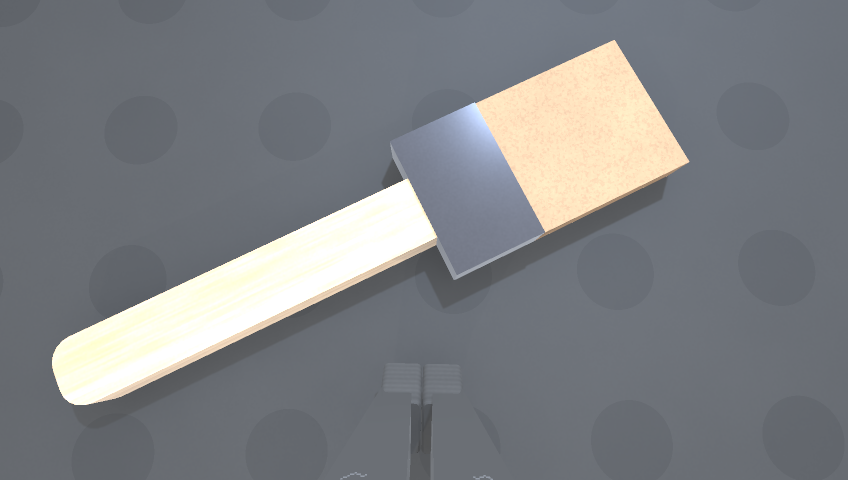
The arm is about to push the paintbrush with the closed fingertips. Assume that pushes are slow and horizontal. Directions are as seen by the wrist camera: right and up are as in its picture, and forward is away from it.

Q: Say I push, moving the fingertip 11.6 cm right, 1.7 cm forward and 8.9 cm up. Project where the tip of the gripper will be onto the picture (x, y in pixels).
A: (823, 63)

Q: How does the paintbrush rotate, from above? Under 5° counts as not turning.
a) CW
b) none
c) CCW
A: b

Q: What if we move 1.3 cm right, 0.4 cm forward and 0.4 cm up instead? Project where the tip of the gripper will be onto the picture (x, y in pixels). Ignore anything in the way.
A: (472, 368)

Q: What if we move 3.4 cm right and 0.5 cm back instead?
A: (560, 393)
